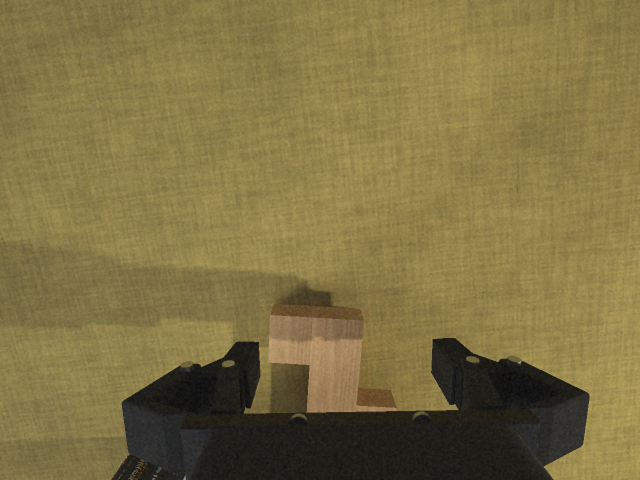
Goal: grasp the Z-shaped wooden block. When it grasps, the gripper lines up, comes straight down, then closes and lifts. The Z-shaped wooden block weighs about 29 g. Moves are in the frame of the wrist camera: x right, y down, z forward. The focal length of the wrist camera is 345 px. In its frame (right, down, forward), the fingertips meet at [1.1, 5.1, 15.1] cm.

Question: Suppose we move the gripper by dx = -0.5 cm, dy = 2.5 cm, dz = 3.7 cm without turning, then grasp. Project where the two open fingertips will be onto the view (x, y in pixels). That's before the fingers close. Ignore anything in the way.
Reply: [261, 380] and [399, 378]

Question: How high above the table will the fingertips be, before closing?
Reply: 0.9 cm

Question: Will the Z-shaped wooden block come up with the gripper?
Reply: Yes

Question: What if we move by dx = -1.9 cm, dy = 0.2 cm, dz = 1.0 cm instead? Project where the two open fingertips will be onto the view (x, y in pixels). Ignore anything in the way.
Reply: [223, 355] and [384, 352]
